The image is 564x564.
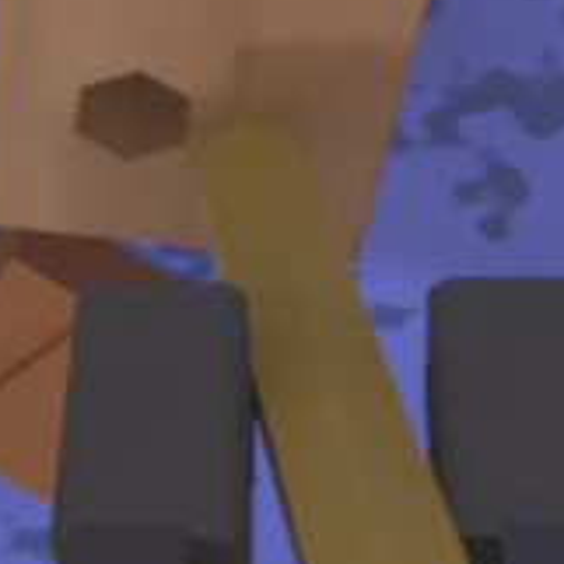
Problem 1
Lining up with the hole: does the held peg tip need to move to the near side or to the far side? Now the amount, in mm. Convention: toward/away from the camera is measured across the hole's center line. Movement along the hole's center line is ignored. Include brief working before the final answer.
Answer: Tip at [247, 169], hole at [133, 119]
Gap along the axis ≈ 1.4 mm
Pushed straight in, it lands at [248, 154]
Its miss has a component of 29.1 px to the far side
Scale that way ≈ 10.25 px/mm
Offset = 29.1 / 10.25 = 2.8 mm
Final answer: 2.8 mm to the near side
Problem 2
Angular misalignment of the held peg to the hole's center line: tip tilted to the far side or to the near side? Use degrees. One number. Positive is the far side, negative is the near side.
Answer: 17
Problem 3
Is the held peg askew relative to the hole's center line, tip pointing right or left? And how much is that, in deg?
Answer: 9° left
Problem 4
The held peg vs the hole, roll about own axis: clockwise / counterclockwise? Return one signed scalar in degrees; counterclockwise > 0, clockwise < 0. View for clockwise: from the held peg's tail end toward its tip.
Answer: 13
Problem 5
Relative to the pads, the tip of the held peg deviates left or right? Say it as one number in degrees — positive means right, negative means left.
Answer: -11
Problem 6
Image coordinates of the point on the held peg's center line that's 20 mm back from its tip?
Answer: [305, 343]
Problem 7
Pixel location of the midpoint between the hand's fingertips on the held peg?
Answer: [337, 345]
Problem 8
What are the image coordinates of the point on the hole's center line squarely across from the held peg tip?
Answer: [132, 134]
